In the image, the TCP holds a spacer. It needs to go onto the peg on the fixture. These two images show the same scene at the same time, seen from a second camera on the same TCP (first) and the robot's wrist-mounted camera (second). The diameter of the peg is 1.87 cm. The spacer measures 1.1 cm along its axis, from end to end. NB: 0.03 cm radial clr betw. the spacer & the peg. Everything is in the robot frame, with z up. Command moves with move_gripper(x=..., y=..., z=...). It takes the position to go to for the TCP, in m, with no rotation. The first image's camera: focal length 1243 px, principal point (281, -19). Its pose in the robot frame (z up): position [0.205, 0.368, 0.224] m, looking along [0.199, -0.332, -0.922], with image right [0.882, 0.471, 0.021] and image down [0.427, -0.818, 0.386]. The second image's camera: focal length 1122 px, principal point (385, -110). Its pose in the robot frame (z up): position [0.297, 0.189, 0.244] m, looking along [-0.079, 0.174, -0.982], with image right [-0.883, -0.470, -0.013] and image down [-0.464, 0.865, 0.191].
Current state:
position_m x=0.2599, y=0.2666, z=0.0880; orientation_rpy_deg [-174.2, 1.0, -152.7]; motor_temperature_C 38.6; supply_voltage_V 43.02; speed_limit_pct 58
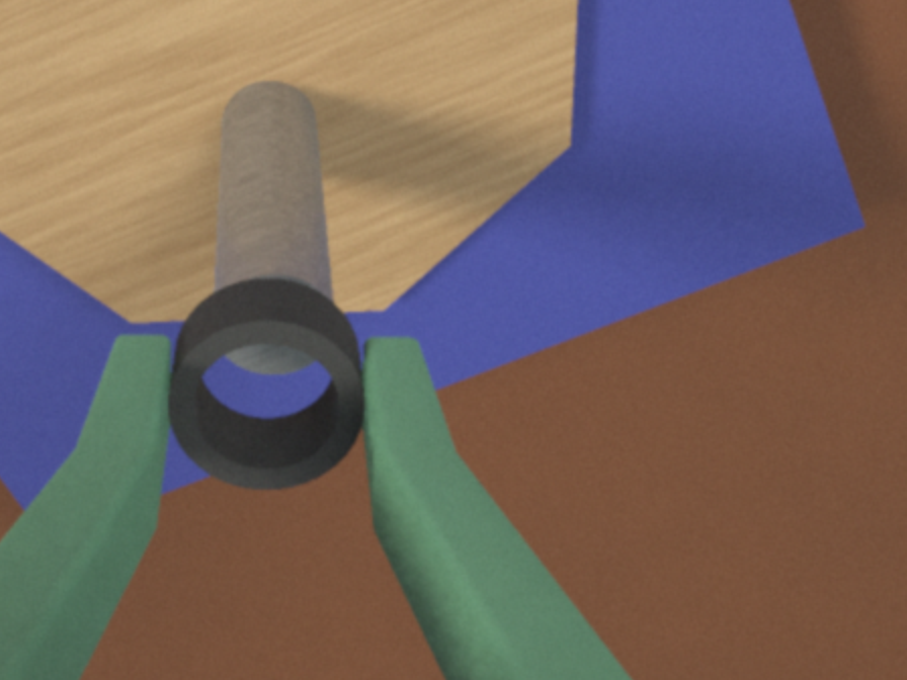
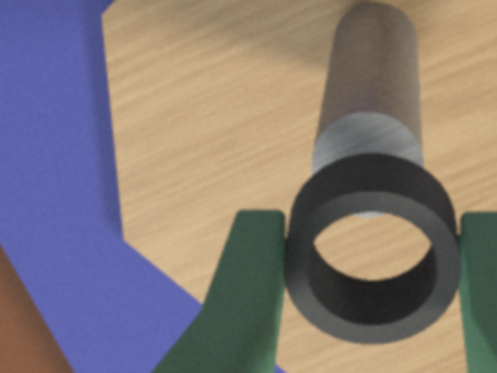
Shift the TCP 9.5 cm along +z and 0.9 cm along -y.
move_gripper(x=0.2599, y=0.2576, z=0.1830)
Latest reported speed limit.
58%
